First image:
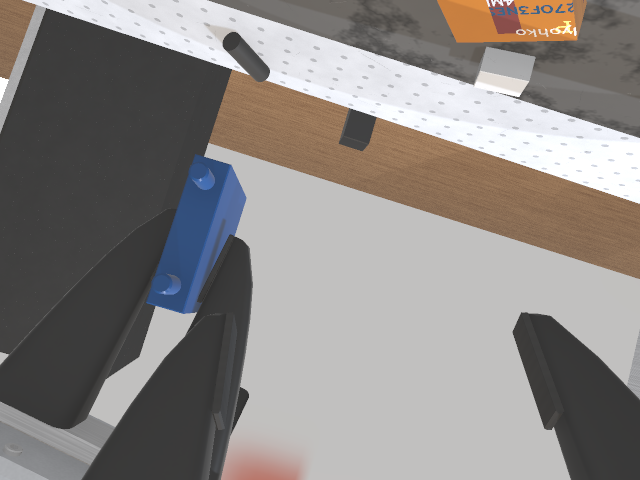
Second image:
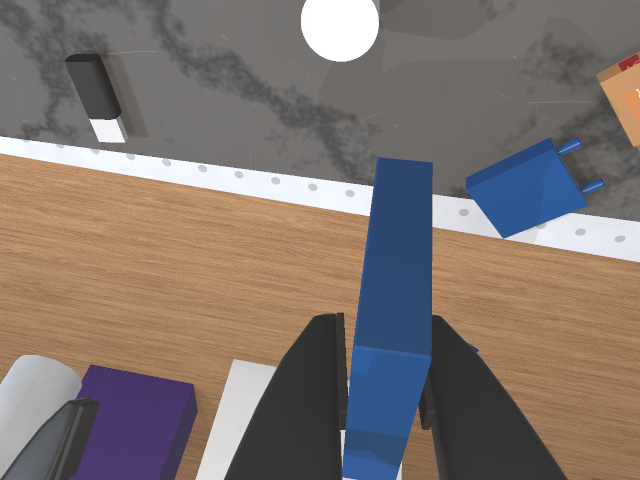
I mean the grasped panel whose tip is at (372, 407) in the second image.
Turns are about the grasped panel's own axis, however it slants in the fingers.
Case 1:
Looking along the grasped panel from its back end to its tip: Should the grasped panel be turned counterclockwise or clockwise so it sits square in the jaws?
counterclockwise
